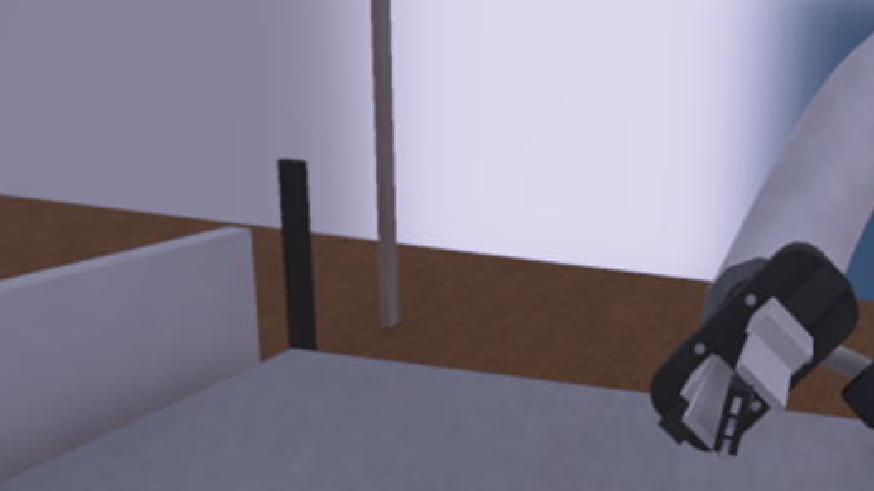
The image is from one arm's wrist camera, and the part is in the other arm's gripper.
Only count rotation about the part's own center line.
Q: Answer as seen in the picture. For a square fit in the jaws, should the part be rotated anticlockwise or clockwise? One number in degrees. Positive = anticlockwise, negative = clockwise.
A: -32
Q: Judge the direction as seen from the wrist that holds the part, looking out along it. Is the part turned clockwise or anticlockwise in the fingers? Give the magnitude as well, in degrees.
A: Clockwise, 32°
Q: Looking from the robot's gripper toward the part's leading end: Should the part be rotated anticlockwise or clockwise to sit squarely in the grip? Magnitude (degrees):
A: Anticlockwise, 32°
